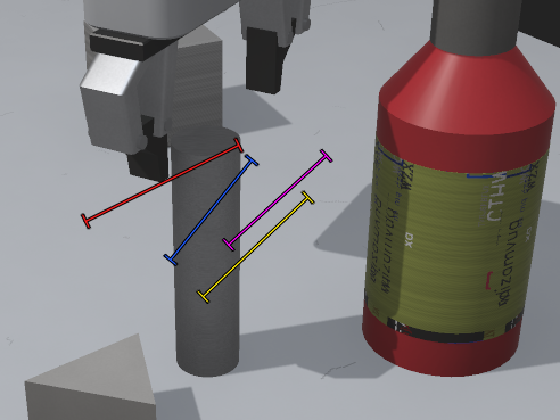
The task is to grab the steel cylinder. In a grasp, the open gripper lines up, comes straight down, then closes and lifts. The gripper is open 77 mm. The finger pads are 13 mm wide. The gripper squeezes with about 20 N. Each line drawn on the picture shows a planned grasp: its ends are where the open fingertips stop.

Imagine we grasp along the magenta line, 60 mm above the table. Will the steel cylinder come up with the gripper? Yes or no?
No
